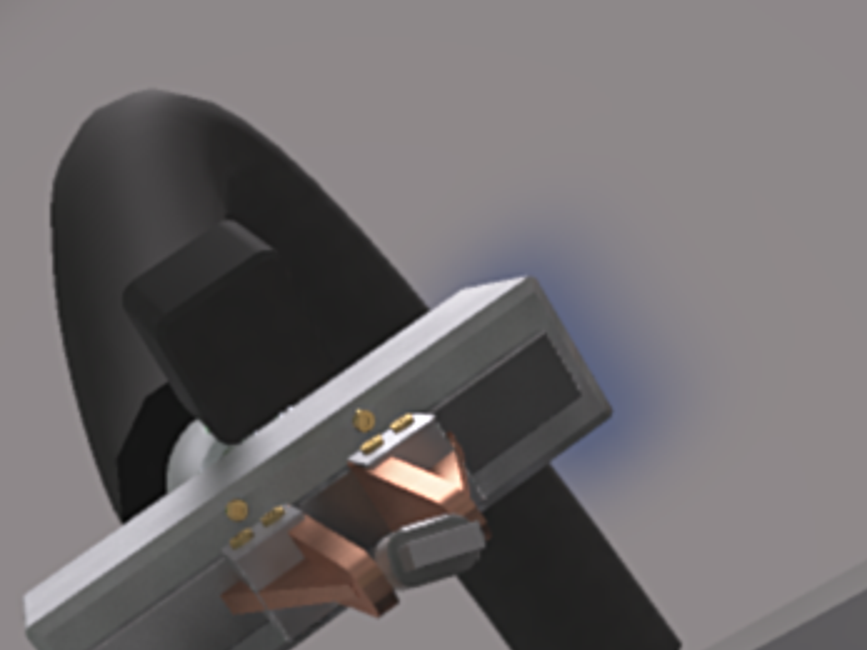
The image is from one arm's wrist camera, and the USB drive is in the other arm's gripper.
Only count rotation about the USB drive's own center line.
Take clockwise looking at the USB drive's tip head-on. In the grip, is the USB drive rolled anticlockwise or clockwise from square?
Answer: Clockwise
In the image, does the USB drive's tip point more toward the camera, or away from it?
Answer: Toward
